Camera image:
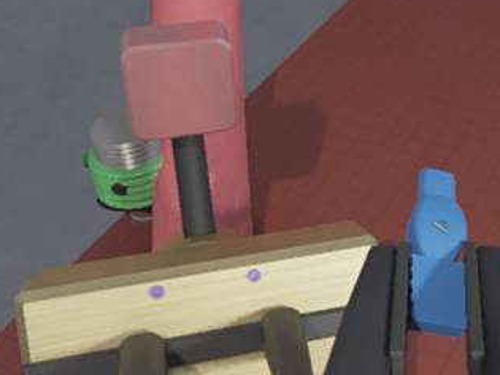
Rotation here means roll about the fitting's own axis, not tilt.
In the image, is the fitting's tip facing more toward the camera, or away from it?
Away
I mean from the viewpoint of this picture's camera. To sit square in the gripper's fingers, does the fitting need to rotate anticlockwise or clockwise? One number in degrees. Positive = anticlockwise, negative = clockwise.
17
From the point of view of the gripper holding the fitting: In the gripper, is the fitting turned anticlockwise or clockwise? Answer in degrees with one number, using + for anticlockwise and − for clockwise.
-17
